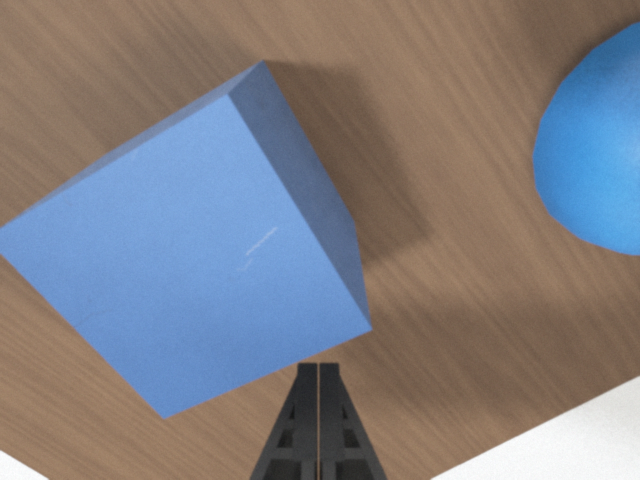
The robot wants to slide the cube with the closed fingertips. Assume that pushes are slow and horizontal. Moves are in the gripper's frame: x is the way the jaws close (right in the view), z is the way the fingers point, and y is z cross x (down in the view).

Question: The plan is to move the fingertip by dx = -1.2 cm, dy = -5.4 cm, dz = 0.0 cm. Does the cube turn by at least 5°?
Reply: Yes.

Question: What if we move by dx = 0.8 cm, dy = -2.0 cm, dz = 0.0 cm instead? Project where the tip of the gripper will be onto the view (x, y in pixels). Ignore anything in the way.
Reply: [347, 317]

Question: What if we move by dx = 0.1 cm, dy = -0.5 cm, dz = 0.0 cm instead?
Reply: [321, 360]

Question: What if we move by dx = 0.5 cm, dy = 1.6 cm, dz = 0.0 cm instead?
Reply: [335, 413]

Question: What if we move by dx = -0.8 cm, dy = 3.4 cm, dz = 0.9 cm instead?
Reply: [295, 430]
